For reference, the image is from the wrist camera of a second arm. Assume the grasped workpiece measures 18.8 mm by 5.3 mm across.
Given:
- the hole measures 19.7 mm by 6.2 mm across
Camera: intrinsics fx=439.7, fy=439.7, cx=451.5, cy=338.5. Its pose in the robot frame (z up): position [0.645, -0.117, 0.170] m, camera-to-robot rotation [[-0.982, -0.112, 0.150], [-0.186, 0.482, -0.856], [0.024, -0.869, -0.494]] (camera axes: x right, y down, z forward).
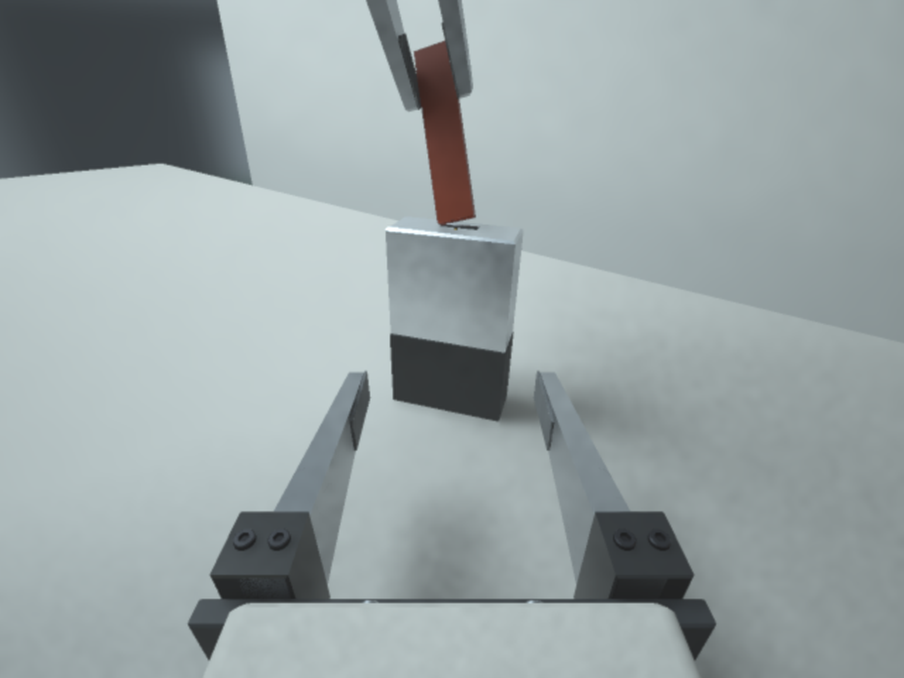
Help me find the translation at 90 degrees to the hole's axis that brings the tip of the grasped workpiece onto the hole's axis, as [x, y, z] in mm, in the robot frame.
[-0.4, -5.8, 0.0]
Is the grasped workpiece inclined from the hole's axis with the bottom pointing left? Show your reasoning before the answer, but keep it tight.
Bottom at [456, 220]
50 mm back along its center line: [442, 121]
If it were straight, that would be at [459, 107]
The difference has a component of 17.8 px left
At about 2.12 px/mm, that's 17.8 / 2.12 = 8.4 mm
Its top leans asin(8.4 / 50) = 10° that way, so its bottom points right
So: No
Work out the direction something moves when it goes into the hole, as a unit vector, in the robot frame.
[0.00, 0.00, -1.00]
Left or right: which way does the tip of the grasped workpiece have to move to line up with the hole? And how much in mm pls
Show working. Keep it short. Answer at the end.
Bottom at [456, 220], hole at [459, 226]
Gap along the axis ≈ 4.3 mm
Pushed straight in, it lands at [456, 229]
Its miss has a component of 2.7 px left
Scale that way ≈ 1.96 px/mm
Offset = 2.7 / 1.96 = 1.4 mm
So: 1.4 mm right
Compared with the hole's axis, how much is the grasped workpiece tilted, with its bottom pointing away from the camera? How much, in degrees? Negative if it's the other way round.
-30
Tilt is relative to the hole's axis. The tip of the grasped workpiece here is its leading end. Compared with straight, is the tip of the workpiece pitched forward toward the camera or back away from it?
The tip is pitched forward toward the camera.
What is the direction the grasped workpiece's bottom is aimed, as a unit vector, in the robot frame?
[-0.25, 0.45, -0.86]
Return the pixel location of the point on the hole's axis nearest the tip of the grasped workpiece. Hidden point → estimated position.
[459, 217]
